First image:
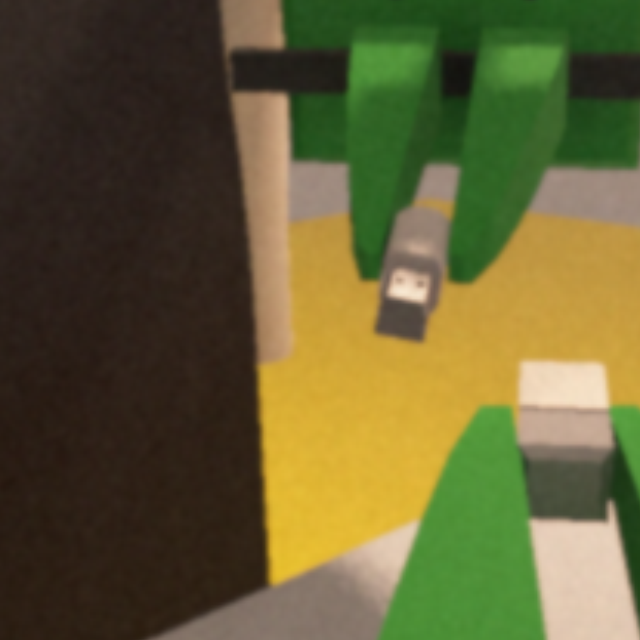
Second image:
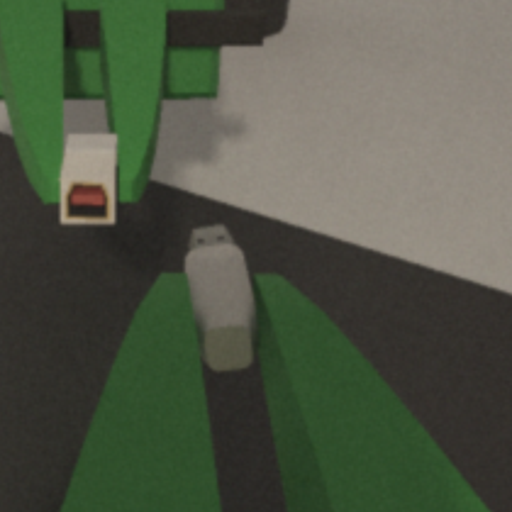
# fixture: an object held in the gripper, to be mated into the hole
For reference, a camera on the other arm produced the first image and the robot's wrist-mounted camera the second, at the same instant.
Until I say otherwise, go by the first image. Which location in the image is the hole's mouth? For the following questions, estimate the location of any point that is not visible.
(560, 397)

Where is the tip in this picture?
(402, 319)

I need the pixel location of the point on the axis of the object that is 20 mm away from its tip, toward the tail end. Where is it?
(415, 264)

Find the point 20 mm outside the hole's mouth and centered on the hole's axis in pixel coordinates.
(558, 338)

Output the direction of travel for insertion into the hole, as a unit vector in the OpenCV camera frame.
[-0.08, 0.38, -0.92]

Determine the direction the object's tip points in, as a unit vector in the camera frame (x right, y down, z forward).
[-0.08, 0.46, -0.88]

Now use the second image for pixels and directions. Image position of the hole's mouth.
(87, 201)

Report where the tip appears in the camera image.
(210, 244)

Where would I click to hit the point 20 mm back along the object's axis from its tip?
(219, 296)

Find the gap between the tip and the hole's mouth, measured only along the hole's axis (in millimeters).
20

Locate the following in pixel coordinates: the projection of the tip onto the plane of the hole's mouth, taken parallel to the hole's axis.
(203, 194)

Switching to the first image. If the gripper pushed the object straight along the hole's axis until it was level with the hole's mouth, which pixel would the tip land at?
(385, 376)

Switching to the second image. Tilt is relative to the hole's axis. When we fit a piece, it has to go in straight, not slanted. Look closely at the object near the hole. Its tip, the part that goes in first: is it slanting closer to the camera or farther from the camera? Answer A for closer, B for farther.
B

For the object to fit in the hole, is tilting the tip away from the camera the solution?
No

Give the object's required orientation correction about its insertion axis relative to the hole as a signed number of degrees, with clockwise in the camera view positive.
11°

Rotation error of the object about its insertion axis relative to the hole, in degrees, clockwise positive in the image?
-11

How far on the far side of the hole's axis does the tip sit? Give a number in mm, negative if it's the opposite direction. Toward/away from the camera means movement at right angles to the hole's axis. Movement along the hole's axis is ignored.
-1

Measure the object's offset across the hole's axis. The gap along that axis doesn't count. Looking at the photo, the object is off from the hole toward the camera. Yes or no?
Yes

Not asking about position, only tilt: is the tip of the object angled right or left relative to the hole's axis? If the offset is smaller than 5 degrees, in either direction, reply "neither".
neither

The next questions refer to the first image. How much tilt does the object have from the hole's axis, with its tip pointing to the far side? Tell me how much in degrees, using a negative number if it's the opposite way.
5
